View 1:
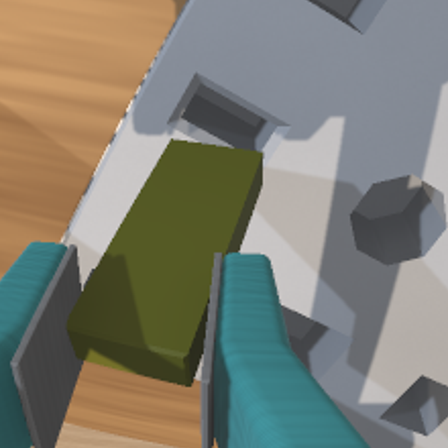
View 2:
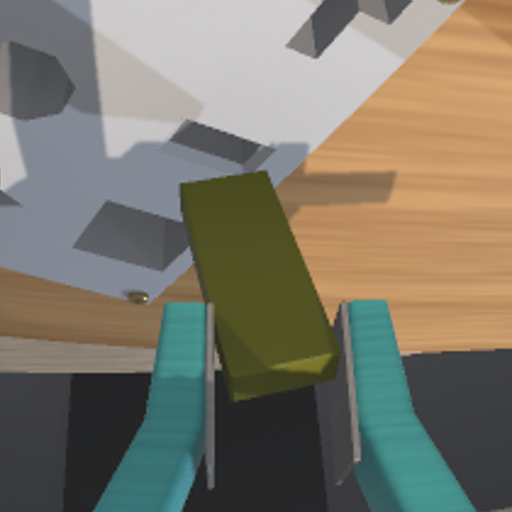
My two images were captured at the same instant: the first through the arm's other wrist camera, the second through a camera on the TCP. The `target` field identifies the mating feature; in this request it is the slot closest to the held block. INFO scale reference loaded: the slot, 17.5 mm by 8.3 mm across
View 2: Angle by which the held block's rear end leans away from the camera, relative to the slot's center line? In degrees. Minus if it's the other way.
-15
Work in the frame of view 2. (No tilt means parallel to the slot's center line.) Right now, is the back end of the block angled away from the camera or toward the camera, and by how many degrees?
Toward the camera, 15 degrees
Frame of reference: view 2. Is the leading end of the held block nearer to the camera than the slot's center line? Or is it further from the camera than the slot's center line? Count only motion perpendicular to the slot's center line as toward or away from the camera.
Nearer
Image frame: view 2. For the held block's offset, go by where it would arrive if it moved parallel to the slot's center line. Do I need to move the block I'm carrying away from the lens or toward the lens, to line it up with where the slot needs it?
I need to move it away from the lens.
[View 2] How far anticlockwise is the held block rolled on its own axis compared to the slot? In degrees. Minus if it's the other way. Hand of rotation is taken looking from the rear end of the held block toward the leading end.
28
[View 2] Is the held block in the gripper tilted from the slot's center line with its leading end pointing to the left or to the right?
Left
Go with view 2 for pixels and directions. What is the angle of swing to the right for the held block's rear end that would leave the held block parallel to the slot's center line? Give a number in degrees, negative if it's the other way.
-12
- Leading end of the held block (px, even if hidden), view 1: (217, 160)
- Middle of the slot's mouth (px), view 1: (228, 125)
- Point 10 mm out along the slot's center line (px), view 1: (226, 142)
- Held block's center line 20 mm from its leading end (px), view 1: (182, 235)
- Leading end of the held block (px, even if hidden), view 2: (222, 190)
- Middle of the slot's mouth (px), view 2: (215, 149)
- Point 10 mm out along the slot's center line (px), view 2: (215, 190)
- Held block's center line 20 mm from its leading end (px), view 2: (247, 265)
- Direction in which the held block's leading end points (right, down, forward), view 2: [-0.21, -0.55, 0.81]
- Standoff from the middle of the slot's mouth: 1.2 cm
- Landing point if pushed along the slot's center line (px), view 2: (223, 141)
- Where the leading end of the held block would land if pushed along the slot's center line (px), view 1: (220, 138)
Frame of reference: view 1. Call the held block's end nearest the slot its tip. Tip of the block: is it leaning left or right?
Right.
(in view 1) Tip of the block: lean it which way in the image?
Left
